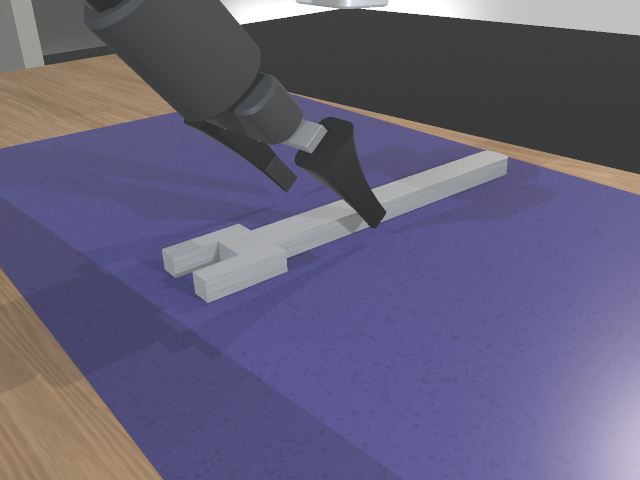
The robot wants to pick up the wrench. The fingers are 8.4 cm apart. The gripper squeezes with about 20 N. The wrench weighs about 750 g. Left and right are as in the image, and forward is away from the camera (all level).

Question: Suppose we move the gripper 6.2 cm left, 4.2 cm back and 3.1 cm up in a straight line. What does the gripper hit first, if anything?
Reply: Nothing
